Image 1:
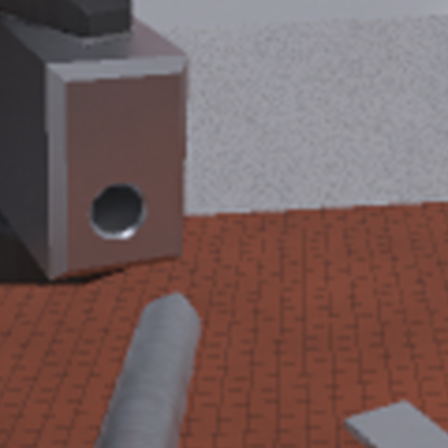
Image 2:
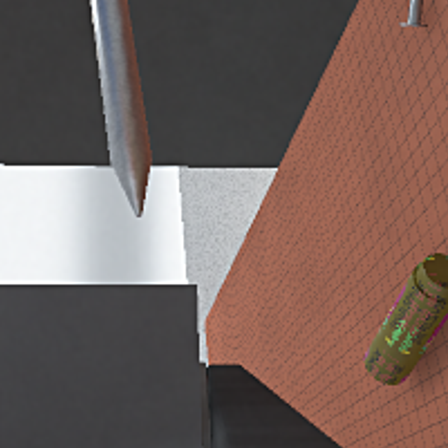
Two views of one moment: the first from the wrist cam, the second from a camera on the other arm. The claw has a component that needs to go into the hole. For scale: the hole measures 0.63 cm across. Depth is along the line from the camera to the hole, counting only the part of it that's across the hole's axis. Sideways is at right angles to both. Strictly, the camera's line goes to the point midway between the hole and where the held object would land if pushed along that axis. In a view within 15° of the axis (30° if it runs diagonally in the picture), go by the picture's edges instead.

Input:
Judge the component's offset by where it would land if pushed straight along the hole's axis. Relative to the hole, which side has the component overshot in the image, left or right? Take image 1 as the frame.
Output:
Left
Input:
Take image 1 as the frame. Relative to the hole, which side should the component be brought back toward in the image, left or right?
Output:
Right
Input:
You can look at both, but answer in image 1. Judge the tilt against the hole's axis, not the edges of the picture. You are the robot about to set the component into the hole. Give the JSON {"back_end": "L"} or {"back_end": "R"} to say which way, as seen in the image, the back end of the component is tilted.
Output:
{"back_end": "L"}
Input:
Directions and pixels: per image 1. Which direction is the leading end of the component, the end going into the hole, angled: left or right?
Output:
right
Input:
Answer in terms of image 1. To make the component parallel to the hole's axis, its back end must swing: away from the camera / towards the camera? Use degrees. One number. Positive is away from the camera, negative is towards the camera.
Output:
+24
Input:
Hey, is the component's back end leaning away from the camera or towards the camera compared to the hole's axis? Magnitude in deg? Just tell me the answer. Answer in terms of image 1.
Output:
towards, 24°
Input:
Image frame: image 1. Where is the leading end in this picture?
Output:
[177, 296]
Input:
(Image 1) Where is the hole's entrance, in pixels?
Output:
[118, 211]
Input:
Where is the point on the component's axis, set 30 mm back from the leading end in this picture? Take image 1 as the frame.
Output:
[144, 417]
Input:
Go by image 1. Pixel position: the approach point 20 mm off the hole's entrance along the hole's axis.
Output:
[184, 283]
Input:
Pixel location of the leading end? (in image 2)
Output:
[138, 215]
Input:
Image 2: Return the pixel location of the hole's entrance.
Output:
[123, 327]
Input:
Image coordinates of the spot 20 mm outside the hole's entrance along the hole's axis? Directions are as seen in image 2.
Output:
[132, 226]
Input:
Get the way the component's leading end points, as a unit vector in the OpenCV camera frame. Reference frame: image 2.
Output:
[0.17, 0.88, -0.44]
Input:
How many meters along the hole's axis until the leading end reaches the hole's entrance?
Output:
0.0210 m
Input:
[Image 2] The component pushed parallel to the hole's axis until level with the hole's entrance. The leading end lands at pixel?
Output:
[130, 319]
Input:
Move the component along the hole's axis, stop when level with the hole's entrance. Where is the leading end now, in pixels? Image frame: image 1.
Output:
[108, 219]
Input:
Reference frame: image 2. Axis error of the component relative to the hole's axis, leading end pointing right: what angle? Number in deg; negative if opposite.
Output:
+11
